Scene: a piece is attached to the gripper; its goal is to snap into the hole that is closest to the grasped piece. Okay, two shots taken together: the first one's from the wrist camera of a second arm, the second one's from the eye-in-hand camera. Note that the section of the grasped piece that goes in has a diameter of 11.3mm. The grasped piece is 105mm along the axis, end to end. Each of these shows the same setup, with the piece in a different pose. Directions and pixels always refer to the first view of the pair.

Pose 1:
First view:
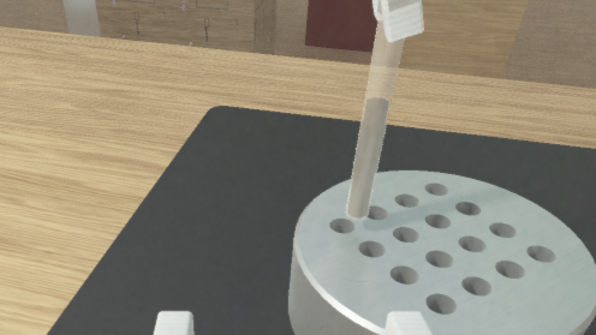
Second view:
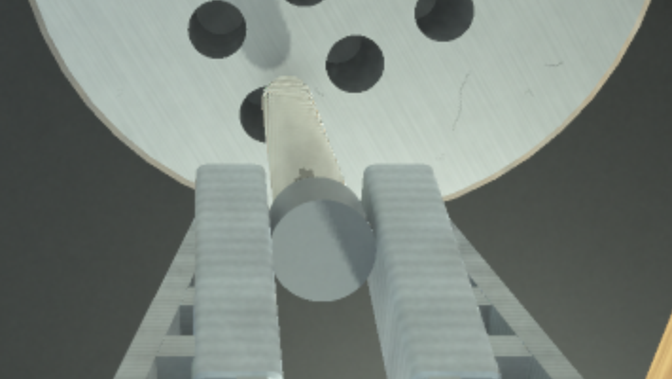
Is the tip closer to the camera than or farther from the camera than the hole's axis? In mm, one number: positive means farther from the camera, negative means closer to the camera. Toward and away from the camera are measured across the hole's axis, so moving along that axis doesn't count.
-2.5
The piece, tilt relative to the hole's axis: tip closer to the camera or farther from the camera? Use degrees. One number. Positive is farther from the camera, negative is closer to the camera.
0
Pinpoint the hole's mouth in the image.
(342, 225)
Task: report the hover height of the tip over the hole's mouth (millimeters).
9.8

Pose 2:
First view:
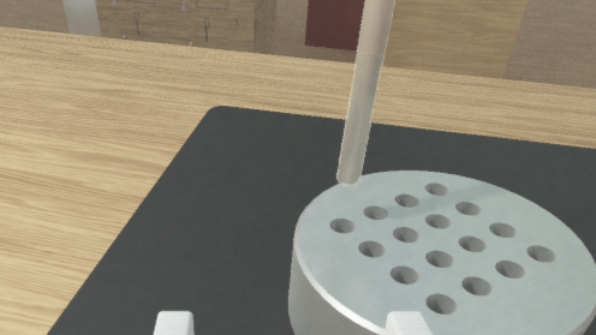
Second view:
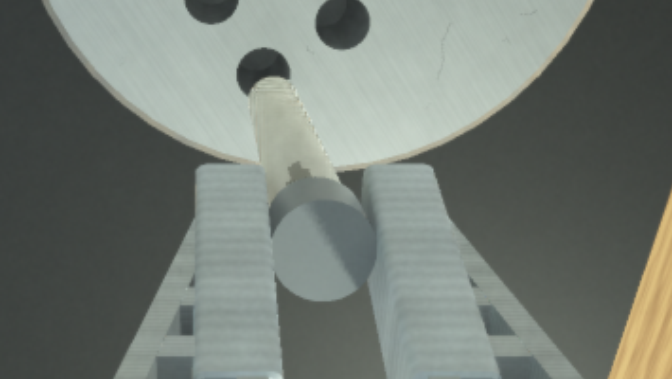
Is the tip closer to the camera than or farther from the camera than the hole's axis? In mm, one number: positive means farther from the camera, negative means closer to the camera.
-1.1
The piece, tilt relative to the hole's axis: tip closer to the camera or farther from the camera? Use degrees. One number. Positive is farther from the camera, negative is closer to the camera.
0
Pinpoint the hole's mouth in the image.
(342, 225)
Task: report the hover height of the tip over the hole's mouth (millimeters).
27.3

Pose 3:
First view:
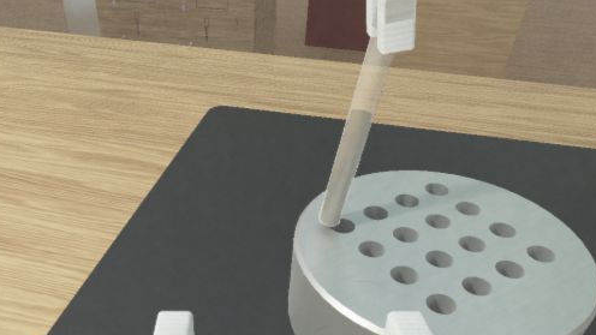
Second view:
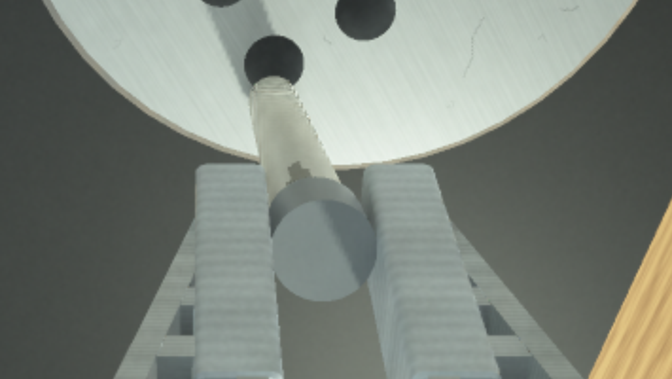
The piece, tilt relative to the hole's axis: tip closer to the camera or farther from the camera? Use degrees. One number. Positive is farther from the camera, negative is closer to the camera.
-4
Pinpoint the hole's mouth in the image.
(342, 225)
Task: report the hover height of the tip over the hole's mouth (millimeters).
2.5

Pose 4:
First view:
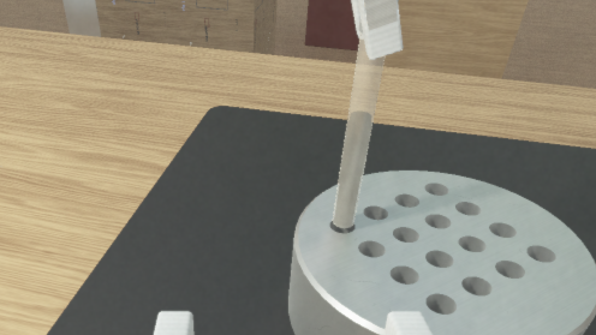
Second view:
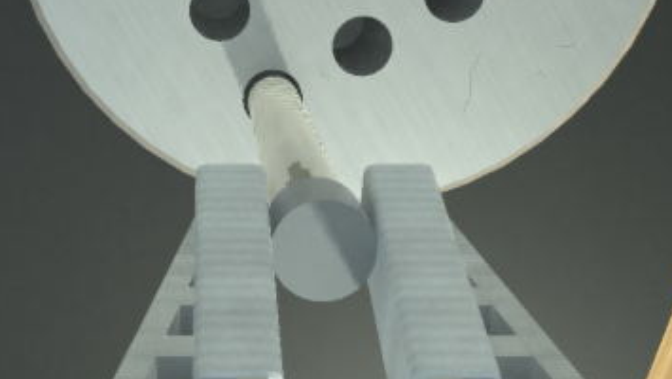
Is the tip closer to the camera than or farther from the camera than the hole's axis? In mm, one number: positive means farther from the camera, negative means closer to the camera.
0.0
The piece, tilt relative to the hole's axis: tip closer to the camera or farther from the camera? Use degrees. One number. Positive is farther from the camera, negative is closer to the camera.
0
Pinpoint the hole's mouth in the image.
(342, 225)
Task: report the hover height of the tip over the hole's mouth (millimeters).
1.9
